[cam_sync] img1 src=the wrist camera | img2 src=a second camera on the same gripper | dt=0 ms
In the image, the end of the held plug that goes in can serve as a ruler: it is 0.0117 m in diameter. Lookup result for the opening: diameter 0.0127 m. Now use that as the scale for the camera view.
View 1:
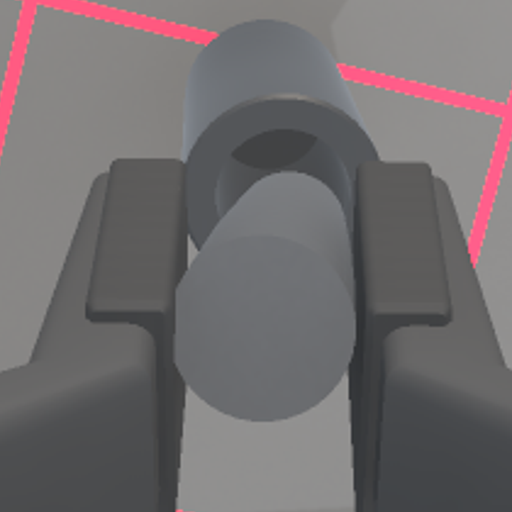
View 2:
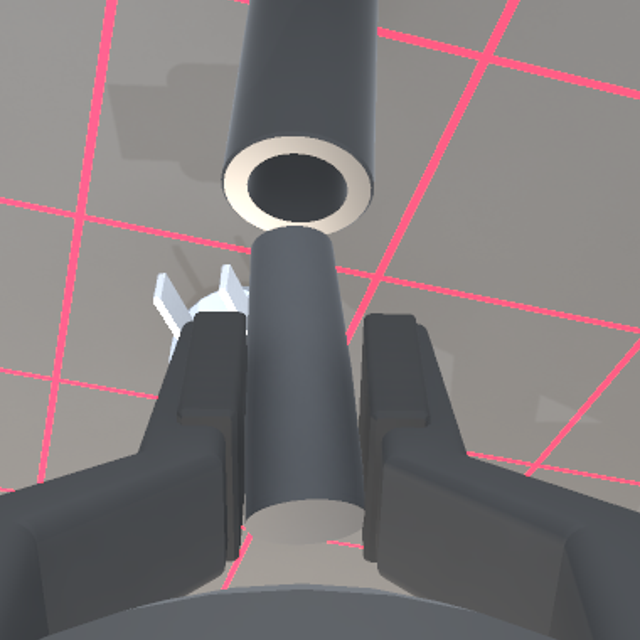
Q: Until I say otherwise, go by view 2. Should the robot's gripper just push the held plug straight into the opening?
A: Not yet. Swing the held plug's tail end 7 deg left and 5 deg to the near side, pivoting on its tip. Then push it straight in.
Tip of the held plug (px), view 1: (289, 227)
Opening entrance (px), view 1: (283, 195)
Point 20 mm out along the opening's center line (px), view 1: (296, 263)
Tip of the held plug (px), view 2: (291, 249)
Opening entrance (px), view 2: (297, 189)
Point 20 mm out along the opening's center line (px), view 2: (285, 318)
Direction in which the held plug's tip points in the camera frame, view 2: [-0.07, -0.79, 0.61]
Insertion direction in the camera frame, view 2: [0.04, -0.73, 0.69]
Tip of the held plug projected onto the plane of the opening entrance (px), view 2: (297, 188)
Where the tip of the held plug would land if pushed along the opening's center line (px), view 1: (283, 196)
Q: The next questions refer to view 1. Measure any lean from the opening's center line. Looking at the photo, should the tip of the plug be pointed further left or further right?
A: It should be pointed further left.
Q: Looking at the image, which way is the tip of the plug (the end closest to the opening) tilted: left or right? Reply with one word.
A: right
